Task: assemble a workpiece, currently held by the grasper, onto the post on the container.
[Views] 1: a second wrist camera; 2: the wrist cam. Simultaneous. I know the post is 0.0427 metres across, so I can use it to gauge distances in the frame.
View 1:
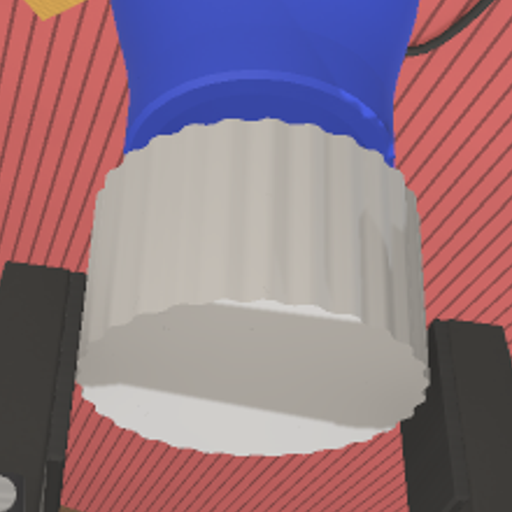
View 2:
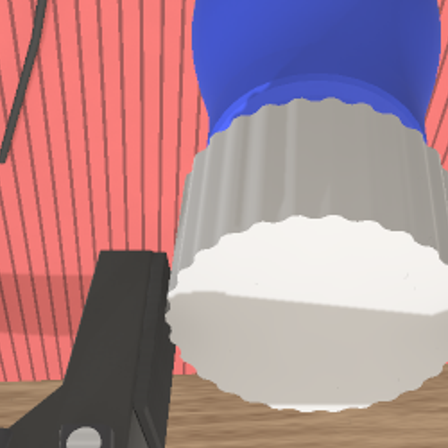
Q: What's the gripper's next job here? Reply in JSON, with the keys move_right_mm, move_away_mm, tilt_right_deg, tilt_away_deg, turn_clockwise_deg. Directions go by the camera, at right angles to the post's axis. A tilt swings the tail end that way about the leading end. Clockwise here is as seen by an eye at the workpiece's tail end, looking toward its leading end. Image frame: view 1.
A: {"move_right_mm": 0.0, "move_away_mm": 0.1, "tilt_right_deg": 0, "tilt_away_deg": 0, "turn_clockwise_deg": 0}
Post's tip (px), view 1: [258, 172]
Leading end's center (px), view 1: [256, 227]
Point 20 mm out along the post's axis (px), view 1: [255, 279]
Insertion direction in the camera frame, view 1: [0.03, -0.89, 0.46]
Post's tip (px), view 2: [317, 172]
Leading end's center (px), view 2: [317, 210]
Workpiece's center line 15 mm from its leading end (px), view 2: [318, 269]
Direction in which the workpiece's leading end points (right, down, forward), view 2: [0.00, -0.76, 0.65]
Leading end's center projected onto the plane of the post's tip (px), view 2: [317, 172]
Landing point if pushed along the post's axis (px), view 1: [258, 171]

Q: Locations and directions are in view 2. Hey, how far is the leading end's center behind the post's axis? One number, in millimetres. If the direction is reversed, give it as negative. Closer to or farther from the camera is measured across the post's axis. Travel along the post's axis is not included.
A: 0.1

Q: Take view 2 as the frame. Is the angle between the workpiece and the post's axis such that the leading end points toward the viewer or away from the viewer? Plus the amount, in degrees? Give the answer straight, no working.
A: 0°

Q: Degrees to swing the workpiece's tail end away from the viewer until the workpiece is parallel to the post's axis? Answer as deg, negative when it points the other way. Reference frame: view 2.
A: 0
